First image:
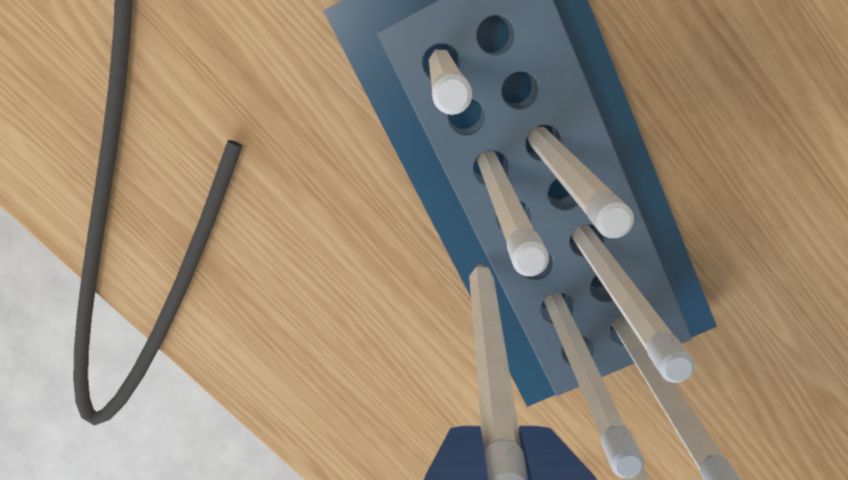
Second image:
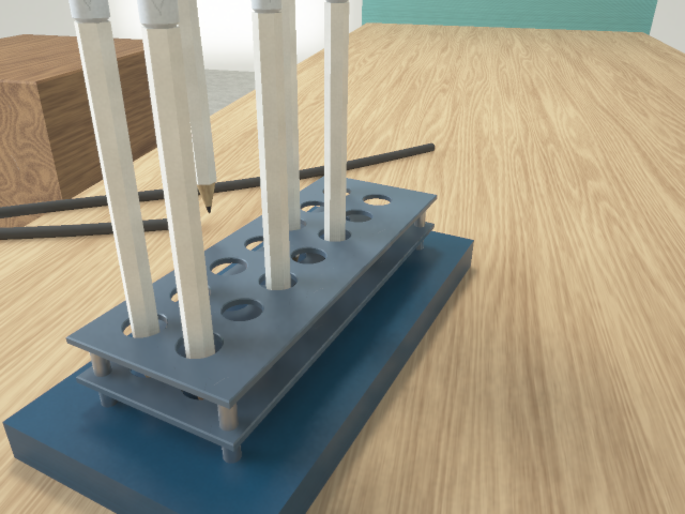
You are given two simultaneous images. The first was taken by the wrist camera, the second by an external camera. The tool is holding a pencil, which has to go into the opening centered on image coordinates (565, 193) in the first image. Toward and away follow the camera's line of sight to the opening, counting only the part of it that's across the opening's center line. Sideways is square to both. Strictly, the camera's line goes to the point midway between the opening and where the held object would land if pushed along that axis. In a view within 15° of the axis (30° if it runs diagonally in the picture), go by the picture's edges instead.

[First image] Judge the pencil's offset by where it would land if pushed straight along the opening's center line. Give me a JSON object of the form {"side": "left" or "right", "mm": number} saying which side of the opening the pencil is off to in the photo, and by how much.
{"side": "left", "mm": 38.6}
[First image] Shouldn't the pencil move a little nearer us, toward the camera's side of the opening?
Yes
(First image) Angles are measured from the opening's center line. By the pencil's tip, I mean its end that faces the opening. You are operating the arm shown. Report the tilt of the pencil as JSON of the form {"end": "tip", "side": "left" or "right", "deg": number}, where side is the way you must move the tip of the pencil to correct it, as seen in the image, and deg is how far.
{"end": "tip", "side": "left", "deg": 2}
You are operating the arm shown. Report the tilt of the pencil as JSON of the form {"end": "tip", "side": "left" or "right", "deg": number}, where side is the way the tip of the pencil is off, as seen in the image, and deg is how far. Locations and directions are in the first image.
{"end": "tip", "side": "right", "deg": 2}
